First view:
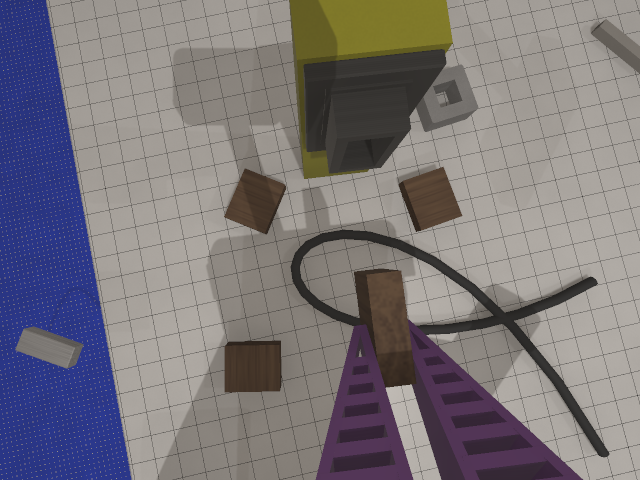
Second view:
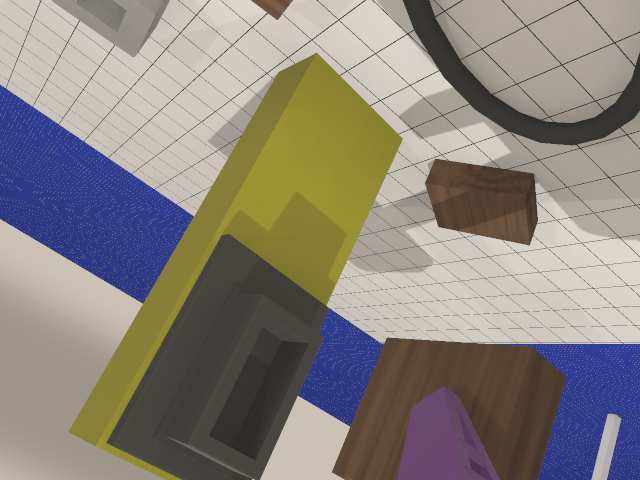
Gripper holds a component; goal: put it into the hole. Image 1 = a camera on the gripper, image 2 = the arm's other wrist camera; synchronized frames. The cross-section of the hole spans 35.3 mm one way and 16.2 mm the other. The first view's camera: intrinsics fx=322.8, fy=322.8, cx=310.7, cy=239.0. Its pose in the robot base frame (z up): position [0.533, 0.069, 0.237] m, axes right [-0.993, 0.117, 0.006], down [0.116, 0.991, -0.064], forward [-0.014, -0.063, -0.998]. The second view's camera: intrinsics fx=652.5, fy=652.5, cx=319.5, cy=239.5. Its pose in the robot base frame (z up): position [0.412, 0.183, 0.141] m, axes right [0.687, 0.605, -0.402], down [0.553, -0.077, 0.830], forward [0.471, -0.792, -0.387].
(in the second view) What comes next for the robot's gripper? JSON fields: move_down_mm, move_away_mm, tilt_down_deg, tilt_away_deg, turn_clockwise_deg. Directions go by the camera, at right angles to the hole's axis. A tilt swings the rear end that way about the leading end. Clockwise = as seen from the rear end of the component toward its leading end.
{"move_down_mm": -1.1, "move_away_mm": -1.3, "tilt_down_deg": 0, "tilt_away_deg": 0, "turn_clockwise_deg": 0}
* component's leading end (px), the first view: (374, 271)
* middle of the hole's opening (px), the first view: (363, 155)
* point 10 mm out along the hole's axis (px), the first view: (366, 180)
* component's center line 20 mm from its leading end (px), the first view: (381, 323)
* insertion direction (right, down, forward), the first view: [-0.12, -0.99, 0.06]
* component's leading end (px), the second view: (378, 413)
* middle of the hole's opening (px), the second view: (262, 386)
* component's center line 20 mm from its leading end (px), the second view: (448, 428)
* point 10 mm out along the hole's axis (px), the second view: (282, 390)
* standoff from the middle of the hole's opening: 46 mm
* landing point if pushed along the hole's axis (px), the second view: (265, 391)
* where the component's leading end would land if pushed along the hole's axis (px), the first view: (359, 155)
